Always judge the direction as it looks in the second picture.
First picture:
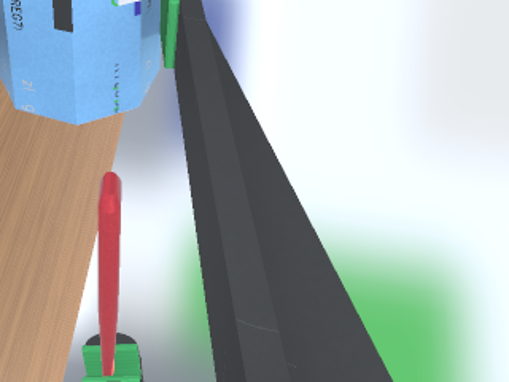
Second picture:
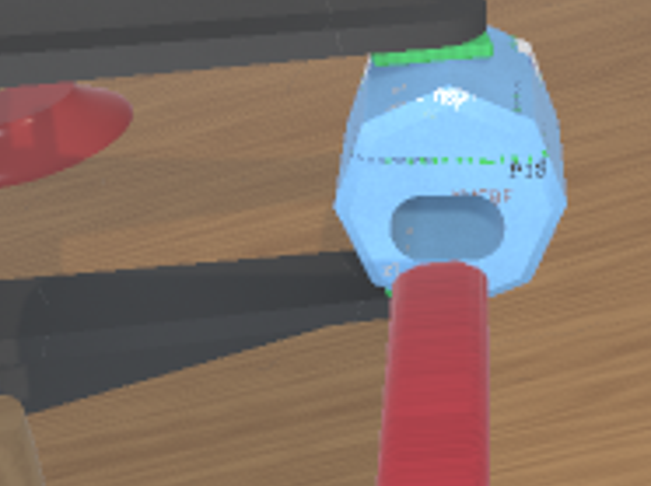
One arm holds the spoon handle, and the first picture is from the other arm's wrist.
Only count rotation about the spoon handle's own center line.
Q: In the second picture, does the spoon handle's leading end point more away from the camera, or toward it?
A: Away

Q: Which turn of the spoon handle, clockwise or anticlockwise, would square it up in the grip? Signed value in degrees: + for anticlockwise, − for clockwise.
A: -5
